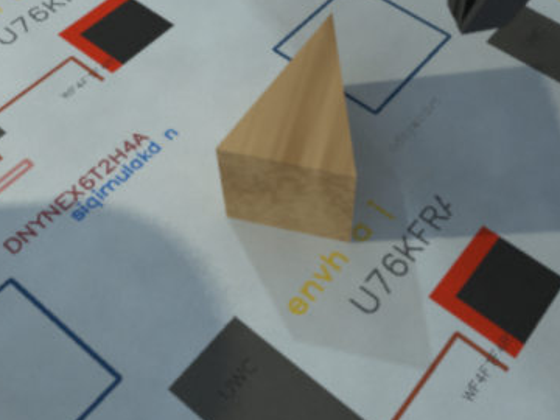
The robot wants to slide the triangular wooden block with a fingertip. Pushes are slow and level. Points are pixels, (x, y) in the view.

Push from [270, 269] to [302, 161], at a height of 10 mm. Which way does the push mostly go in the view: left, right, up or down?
up

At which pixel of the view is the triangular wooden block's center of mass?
[302, 144]

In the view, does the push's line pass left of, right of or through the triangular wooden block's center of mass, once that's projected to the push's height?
Through it

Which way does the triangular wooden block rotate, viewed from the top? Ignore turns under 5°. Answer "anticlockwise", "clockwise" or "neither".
neither
